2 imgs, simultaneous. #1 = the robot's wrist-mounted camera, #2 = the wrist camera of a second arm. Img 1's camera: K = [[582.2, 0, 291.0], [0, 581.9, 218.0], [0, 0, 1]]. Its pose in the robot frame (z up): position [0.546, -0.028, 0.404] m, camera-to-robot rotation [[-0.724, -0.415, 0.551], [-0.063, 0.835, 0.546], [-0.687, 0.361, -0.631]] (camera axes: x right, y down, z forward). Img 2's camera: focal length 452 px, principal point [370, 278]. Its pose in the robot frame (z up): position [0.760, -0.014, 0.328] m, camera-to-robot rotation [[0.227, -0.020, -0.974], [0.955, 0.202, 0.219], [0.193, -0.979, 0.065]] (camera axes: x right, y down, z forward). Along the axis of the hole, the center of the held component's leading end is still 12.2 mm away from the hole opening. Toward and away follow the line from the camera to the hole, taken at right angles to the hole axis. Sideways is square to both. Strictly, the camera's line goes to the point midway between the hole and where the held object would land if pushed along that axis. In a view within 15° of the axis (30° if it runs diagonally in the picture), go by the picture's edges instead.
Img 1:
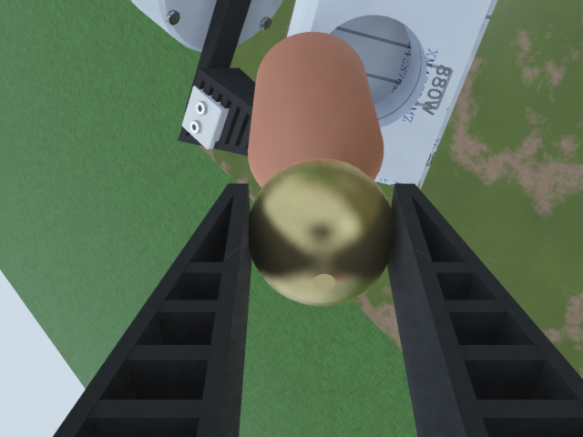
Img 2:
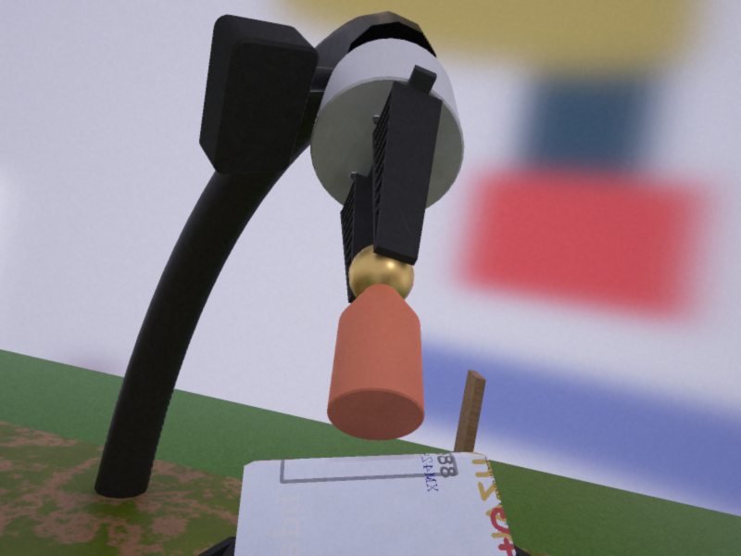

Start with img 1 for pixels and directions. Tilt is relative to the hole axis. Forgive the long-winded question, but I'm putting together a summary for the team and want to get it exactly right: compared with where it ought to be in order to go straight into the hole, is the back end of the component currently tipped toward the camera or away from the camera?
Away
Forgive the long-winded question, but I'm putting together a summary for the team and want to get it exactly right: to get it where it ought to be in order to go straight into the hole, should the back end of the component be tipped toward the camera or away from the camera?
Toward
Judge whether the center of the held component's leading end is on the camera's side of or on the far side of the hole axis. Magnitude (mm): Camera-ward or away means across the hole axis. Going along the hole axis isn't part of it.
8 mm to the camera's side
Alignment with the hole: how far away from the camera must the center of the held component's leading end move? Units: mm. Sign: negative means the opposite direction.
8
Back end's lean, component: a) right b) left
b
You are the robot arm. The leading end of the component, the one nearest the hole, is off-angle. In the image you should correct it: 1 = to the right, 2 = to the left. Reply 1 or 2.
2
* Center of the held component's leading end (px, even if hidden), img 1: [311, 85]
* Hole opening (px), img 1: [369, 75]
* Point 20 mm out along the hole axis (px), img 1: [382, 98]
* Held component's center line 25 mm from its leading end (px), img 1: [314, 134]
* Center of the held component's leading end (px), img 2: [375, 417]
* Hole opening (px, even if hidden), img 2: [362, 486]
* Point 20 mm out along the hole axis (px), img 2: [357, 422]
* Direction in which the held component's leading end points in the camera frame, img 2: [-0.05, 0.68, -0.73]
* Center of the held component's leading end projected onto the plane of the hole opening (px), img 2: [380, 459]
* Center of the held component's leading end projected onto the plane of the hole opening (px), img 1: [307, 72]
